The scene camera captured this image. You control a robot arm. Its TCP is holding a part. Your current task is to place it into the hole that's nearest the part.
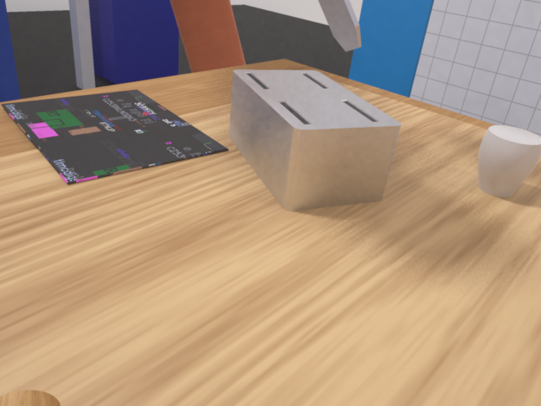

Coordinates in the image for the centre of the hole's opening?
(359, 110)

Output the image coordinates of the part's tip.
(353, 49)

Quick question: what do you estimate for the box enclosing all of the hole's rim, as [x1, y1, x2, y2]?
[341, 100, 378, 121]

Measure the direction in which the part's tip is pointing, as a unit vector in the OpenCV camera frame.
[0.44, 0.86, 0.26]

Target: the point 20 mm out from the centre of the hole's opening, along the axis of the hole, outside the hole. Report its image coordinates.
(368, 66)

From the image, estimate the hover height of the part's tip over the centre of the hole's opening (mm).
27.3 mm

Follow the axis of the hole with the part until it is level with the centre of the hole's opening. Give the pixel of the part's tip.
(341, 111)

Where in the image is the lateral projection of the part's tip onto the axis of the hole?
(371, 49)

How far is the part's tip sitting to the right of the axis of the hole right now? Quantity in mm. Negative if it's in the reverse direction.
-7.6

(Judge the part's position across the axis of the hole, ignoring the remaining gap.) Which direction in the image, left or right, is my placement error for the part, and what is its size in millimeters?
Left, 7.6 mm

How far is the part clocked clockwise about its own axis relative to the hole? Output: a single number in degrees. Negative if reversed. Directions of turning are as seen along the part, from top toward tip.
7

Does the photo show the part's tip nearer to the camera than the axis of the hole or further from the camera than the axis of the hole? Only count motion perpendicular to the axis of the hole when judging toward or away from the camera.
Nearer

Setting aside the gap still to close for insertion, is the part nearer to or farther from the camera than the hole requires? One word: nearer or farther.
nearer

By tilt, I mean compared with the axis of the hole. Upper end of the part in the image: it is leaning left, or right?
left

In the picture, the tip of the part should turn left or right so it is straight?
left

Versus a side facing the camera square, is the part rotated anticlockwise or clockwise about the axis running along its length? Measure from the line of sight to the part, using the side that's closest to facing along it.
Anticlockwise

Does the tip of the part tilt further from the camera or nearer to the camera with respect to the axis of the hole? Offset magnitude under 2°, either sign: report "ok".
Nearer

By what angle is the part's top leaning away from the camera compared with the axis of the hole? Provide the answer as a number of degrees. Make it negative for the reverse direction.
6
